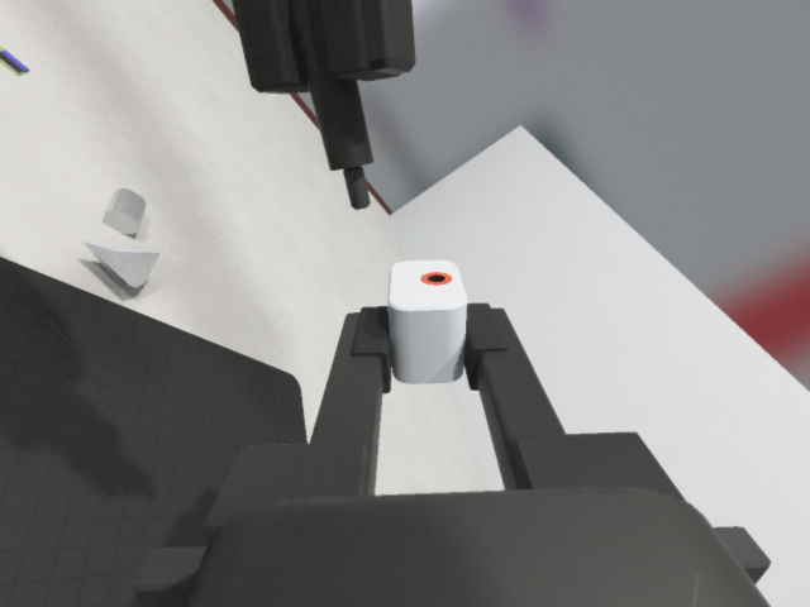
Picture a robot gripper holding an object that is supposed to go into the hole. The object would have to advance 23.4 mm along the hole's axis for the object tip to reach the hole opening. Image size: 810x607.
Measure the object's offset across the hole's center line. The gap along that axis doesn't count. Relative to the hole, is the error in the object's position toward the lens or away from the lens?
Toward the lens

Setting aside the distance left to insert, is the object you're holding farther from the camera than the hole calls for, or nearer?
Nearer

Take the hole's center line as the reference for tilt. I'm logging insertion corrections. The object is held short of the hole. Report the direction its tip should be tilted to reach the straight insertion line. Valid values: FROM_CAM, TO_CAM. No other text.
FROM_CAM

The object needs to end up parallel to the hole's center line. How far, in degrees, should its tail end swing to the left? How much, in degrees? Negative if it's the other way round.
-8

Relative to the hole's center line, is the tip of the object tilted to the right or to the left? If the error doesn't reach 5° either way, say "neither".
Right

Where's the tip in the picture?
(361, 207)

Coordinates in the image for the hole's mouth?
(436, 278)

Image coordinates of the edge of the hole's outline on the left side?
(427, 278)

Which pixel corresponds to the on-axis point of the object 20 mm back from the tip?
(343, 129)

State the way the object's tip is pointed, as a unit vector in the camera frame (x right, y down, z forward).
[0.17, 0.89, 0.43]

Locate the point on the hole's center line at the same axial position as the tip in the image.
(436, 203)

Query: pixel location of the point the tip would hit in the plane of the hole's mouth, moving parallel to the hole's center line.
(369, 284)
